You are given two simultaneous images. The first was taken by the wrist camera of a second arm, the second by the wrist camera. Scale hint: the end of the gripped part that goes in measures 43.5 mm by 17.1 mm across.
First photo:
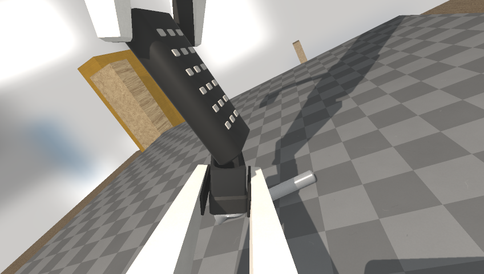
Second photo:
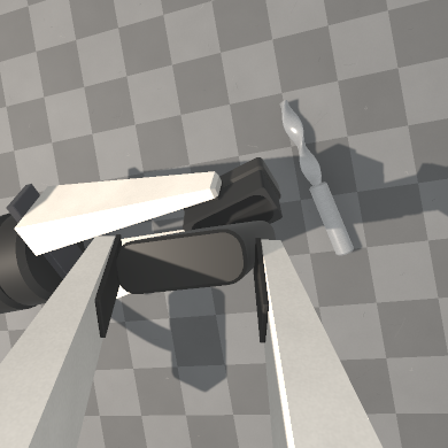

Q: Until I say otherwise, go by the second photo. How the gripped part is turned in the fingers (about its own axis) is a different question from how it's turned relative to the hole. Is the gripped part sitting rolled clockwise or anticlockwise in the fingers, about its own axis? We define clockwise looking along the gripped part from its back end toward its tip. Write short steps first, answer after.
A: Across its tip, its midline runs from (230, 226) to (234, 256)
Square in the fingers, that would run from (232, 226) to (232, 256)
So it's rolled about 9° anticlockwise
=> anticlockwise

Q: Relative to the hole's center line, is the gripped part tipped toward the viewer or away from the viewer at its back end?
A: toward

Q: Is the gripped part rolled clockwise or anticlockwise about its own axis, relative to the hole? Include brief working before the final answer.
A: Across its tip, its midline runs from (230, 226) to (234, 256)
Matched to the hole, that would run from (225, 227) to (238, 254)
So it's rolled about 19° clockwise
=> clockwise

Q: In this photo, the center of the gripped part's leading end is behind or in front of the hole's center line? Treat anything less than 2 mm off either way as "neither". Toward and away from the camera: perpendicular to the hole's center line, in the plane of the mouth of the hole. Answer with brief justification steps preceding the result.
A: The second photo: tip at (232, 241), hole at (231, 222)
The first photo: tip at (236, 146), hole at (226, 153)
Let g be the gap along the axis, d the offset away from the second photo's camera, and s the offset to the right in the second photo
s ≈ -0.2 mm
In the second photo it looks 9.5 mm out along the axis: 0.57 g + 0.82 d = 9.5
In the first photo it looks 4.6 mm out along the axis: 0.92 g - 0.17 d + 0.35 s = 4.6
Solving: g = 6.4 mm, d = 7.1 mm
=> behind

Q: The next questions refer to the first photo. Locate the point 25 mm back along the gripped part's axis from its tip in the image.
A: (213, 115)

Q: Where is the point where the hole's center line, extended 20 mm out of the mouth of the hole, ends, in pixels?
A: (226, 125)

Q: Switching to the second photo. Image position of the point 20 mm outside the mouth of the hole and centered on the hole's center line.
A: (232, 246)

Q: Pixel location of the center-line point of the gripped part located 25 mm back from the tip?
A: (221, 245)

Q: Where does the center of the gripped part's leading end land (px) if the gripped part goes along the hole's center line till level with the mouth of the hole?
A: (232, 233)

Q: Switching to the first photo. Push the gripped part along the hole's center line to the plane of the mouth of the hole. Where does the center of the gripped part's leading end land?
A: (236, 155)
